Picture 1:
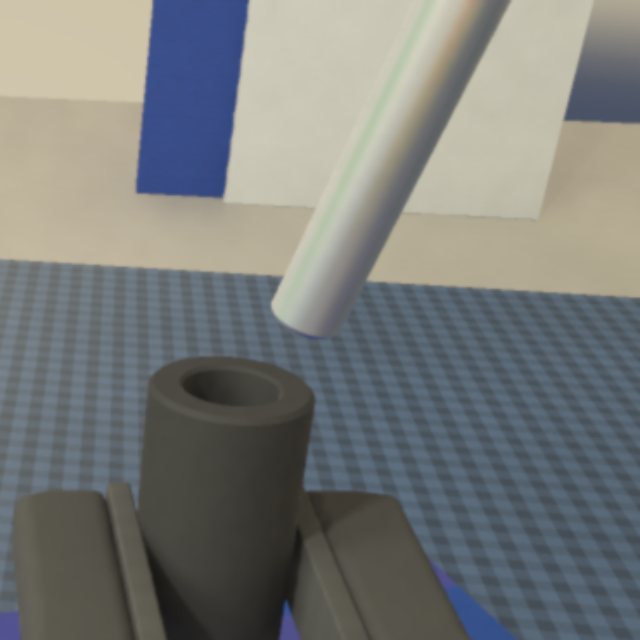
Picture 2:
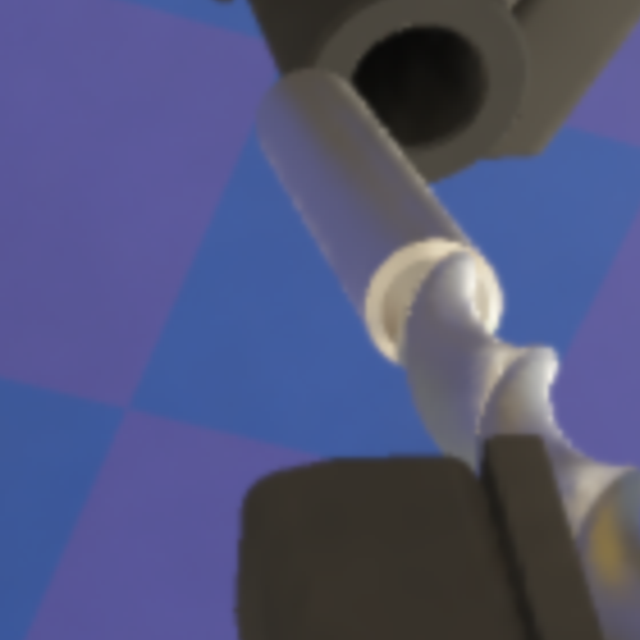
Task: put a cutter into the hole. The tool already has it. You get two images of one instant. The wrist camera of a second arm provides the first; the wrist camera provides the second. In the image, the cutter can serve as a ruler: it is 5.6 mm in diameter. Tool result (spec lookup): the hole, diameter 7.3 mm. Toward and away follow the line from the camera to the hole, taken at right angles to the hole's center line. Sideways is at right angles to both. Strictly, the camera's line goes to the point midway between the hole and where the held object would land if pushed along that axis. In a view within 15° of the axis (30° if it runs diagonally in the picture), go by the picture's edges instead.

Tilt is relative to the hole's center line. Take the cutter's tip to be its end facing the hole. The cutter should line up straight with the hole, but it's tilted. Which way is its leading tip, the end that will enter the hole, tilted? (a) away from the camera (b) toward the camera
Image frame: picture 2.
a
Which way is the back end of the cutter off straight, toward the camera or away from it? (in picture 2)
Toward the camera, by 17°.
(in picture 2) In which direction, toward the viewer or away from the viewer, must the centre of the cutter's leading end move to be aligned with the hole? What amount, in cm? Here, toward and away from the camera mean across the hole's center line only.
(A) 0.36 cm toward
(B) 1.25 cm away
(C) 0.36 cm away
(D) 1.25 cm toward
C
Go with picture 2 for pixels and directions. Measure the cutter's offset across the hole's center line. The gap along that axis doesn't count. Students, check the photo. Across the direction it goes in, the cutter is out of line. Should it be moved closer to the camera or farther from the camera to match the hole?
Farther
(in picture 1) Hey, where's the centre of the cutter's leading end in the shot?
[302, 322]
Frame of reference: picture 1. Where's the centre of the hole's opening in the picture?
[231, 385]
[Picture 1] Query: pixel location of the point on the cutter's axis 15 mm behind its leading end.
[388, 148]
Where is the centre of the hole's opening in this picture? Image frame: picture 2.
[416, 88]
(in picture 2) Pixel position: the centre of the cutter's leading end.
[307, 119]
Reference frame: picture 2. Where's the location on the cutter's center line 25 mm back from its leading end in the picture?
[390, 242]
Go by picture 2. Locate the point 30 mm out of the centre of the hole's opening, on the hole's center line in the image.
[577, 404]
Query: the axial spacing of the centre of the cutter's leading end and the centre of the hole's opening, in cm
0.39 cm
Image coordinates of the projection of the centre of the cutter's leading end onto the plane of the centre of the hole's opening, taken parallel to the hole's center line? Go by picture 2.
[291, 84]
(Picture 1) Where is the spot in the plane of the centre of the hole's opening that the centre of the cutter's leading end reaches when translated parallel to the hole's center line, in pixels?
[296, 368]
